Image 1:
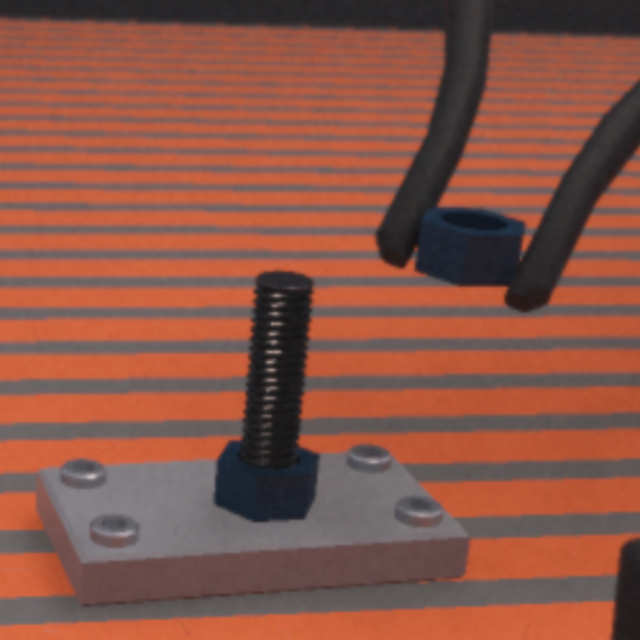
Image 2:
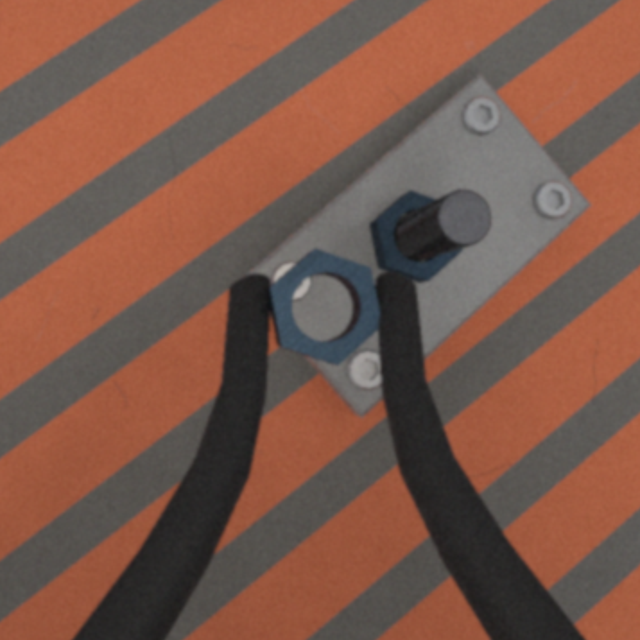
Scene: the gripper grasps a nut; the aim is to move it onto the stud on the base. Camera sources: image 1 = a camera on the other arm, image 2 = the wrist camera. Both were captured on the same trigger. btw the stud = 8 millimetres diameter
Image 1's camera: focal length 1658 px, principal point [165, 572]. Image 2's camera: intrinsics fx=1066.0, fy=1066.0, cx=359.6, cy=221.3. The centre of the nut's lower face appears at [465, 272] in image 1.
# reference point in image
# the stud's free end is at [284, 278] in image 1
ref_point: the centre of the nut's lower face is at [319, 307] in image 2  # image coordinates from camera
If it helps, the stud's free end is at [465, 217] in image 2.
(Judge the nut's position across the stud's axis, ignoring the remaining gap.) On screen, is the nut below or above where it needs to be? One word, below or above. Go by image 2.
below

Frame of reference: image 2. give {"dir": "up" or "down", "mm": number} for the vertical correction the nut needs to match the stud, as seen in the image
{"dir": "up", "mm": 12.5}

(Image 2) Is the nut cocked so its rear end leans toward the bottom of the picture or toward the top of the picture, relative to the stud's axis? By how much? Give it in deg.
0°

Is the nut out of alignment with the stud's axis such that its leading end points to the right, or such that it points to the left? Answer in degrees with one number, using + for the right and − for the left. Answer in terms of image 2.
2

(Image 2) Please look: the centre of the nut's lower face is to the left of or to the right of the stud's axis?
Left
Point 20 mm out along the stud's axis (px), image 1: [299, 121]
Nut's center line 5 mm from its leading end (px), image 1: [472, 234]
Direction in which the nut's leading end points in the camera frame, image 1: [-0.08, 0.89, 0.45]
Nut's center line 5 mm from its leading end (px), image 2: [324, 307]
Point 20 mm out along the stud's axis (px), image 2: [514, 197]
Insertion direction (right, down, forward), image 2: [-0.19, 0.11, 0.98]
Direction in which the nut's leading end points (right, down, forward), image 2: [-0.16, 0.10, 0.98]
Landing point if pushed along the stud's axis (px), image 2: [318, 308]
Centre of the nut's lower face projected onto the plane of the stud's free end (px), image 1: [464, 283]
